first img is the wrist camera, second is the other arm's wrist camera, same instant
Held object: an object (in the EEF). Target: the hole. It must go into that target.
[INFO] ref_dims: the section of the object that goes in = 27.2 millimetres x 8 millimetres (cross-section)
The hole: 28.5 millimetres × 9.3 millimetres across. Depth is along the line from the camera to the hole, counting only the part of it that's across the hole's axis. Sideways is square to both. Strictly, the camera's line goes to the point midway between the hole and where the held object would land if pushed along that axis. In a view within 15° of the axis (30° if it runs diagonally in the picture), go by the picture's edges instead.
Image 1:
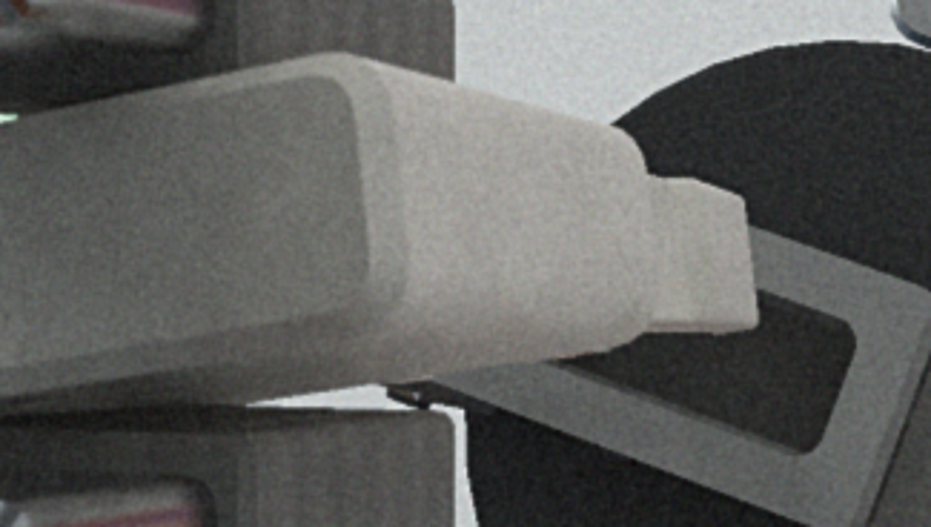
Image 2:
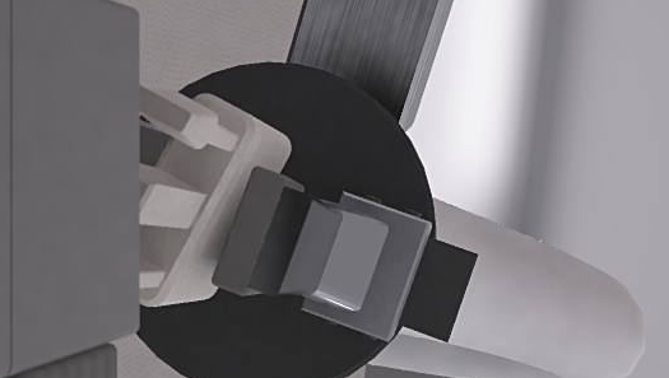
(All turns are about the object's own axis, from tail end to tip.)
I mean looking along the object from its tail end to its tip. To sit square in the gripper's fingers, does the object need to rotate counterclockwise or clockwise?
Clockwise

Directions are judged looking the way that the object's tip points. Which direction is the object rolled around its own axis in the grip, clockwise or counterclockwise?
Counterclockwise
